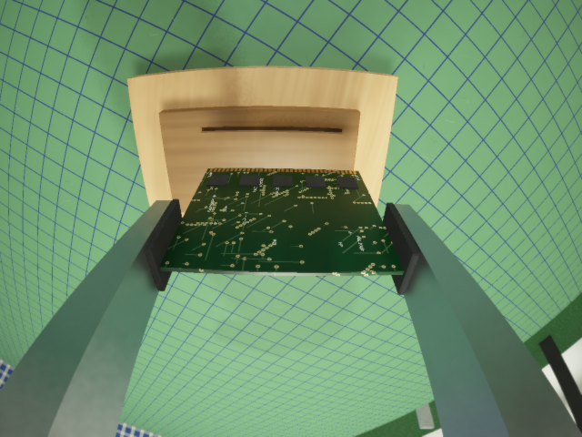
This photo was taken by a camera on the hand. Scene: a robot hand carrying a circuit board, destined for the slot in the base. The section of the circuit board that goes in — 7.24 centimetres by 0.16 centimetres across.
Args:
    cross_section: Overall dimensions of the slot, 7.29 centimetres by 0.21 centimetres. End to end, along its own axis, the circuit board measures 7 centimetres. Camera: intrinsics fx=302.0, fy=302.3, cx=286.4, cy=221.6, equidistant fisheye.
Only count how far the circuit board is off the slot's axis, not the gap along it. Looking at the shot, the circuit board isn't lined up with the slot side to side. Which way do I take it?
Left

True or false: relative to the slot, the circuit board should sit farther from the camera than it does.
False
